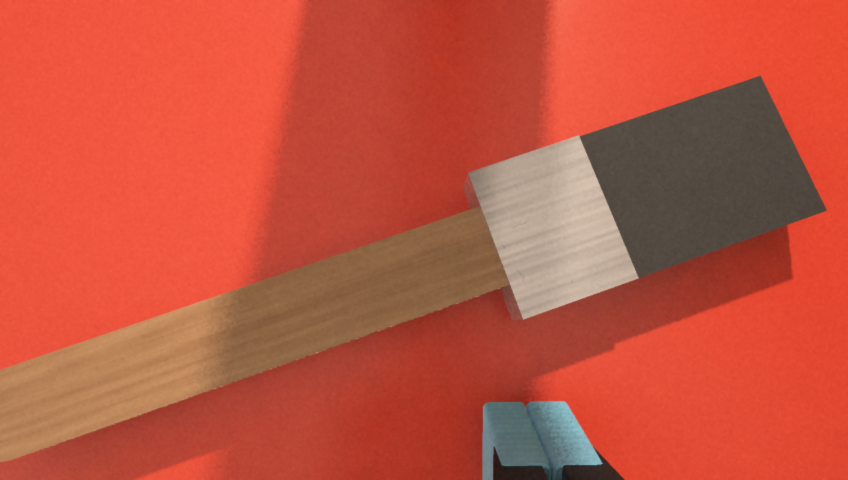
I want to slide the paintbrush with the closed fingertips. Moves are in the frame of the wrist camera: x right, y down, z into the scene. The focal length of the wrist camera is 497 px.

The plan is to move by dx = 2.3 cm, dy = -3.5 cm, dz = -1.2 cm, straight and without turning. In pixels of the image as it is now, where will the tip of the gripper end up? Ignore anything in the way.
[658, 287]

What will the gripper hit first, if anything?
Nothing
